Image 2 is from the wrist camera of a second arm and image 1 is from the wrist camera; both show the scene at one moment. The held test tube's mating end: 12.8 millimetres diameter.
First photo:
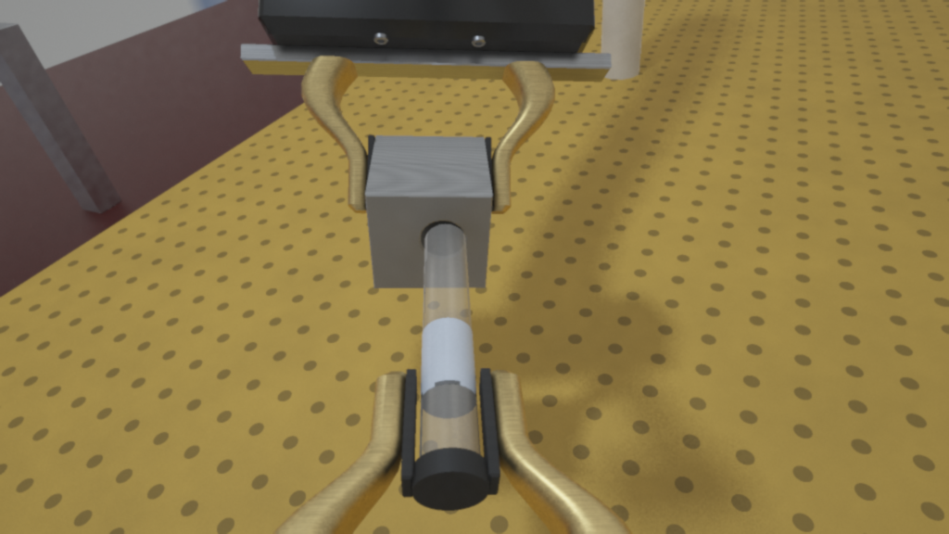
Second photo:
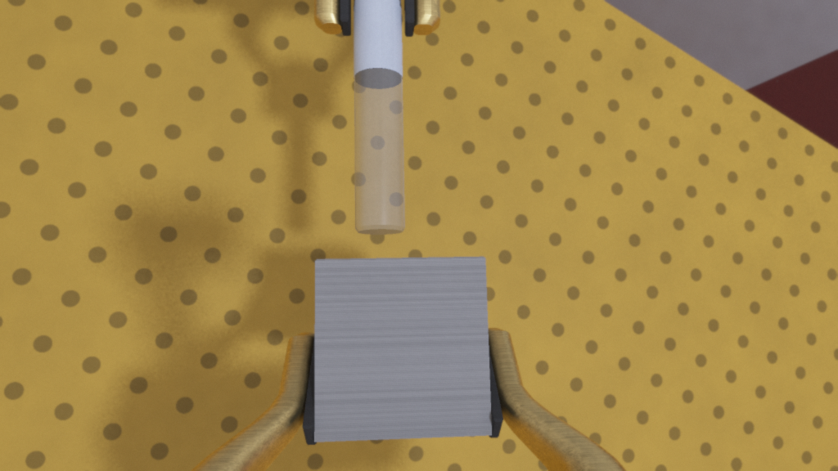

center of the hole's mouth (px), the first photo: (442, 240)
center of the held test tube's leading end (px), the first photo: (445, 239)
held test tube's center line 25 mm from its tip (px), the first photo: (446, 293)
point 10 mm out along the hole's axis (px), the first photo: (443, 259)
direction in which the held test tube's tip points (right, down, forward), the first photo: [-0.05, -0.64, 0.77]
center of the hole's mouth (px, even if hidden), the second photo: (383, 262)
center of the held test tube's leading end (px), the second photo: (380, 232)
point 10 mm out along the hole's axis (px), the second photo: (383, 225)
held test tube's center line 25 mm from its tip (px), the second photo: (379, 137)
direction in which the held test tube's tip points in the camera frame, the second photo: [0.02, 0.99, -0.11]
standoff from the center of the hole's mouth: 7 mm
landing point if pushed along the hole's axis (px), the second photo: (380, 261)
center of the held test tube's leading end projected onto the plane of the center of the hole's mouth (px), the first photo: (445, 225)

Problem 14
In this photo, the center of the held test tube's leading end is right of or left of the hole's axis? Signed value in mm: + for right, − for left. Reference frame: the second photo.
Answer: -1

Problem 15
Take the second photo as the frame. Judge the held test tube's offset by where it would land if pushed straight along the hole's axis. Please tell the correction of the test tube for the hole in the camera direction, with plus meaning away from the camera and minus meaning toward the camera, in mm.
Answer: +6 mm

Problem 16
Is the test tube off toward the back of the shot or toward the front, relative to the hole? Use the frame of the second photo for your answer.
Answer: Toward the front
